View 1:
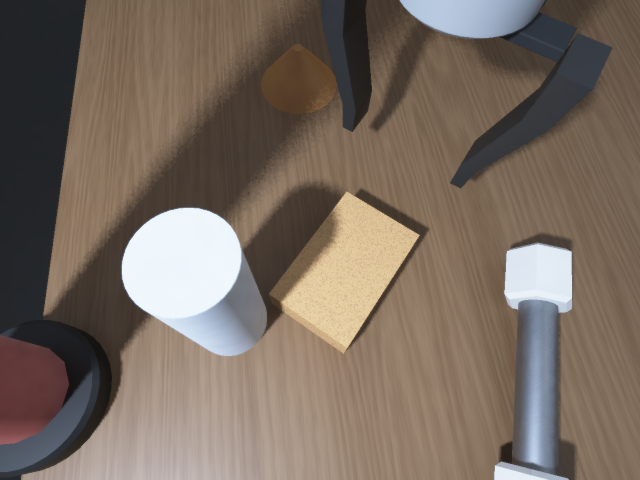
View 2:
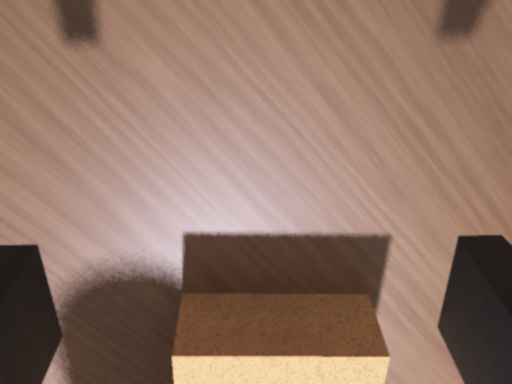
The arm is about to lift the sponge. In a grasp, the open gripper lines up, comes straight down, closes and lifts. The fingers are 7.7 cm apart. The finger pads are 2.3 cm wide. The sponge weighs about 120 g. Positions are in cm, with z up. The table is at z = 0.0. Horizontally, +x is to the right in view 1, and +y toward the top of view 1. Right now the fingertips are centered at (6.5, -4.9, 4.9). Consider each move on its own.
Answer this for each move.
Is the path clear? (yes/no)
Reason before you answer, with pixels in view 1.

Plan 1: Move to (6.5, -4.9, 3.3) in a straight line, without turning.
Path of the gripper's tip: (407, 145) to (402, 158)
Height above the table: 4.9 cm to 3.3 cm
Nothing is in the way.
Answer: yes

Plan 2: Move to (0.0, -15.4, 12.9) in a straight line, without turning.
Path of the gripper's tip: (407, 145) to (318, 235)
Height above the table: 4.9 cm to 12.9 cm
Nothing is in the way.
Answer: yes

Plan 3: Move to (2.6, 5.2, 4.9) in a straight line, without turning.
Path of the gripper's tip: (407, 145) to (348, 40)
Height above the table: 4.9 cm to 4.9 cm
Nothing is in the way.
Answer: yes
